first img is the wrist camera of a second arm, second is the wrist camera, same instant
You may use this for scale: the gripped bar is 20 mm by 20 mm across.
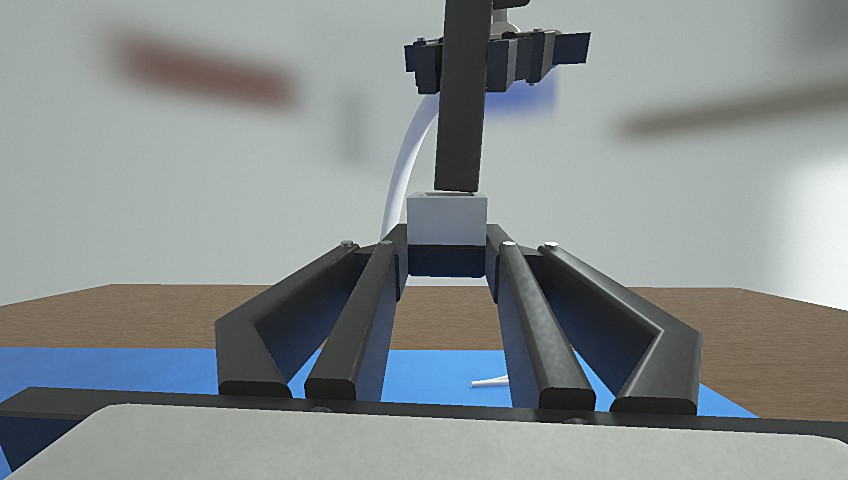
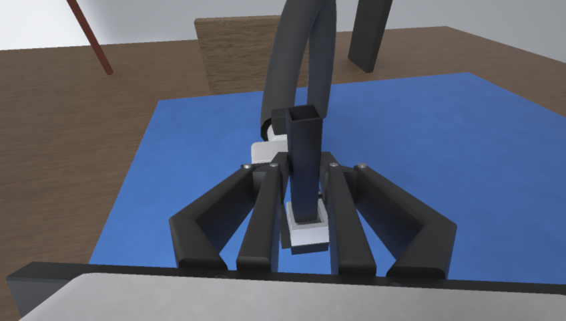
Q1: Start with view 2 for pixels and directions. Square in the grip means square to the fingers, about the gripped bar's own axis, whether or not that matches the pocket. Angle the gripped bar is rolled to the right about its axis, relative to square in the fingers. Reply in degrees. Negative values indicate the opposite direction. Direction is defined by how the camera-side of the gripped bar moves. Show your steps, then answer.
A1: Across its tip, its midline runs from (293, 214) to (314, 210)
Square in the fingers, that would run from (292, 212) to (314, 212)
So it's rolled about 12° to the right
=> 12
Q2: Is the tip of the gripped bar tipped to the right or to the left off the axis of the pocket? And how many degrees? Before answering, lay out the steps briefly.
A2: Tip at (303, 212)
50 mm back along its center line: (303, 172)
If it were straight, that would be at (305, 167)
The difference has a component of 2.0 px to the left
At about 1.3 px/mm, that's 2.0 / 1.3 = 1.5 mm
Its back end leans asin(1.5 / 50) = 2° that way, so its tip points to the right
=> 2° right
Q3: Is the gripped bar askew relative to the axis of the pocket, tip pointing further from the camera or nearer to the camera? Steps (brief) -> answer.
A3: If it were straight, the gripped bar would be seen about 43° from end-on
It's seen about 36° from end-on
Its back end leans 43 - 36 = 7° nearer to the camera, so its tip points further from the camera
=> Further
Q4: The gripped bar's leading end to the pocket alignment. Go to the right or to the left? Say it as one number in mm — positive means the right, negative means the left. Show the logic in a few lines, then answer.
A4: Tip at (303, 212), pocket at (307, 213)
Gap along the axis ≈ 1.6 mm
Pushed straight in, it lands at (303, 213)
Its miss has a component of 4.0 px to the left
Scale that way ≈ 1.1 px/mm
Offset = 4.0 / 1.1 = 3.6 mm
=> 3.6
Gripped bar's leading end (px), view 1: (455, 190)
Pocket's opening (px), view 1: (447, 194)
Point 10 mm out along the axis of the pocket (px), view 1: (447, 172)
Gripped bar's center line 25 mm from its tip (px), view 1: (458, 136)
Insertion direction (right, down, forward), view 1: [0.01, 0.98, 0.21]
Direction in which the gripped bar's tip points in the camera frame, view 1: [-0.06, 0.99, 0.11]
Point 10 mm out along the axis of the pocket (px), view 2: (308, 205)
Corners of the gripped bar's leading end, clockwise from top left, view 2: (291, 205), (311, 201), (317, 219), (295, 223)
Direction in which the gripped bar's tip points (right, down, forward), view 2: [0.07, 0.76, 0.64]
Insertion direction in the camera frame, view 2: [0.02, 0.83, 0.56]
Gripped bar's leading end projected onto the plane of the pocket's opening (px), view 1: (455, 194)
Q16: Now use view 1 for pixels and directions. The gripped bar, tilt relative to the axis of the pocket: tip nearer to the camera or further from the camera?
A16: Nearer
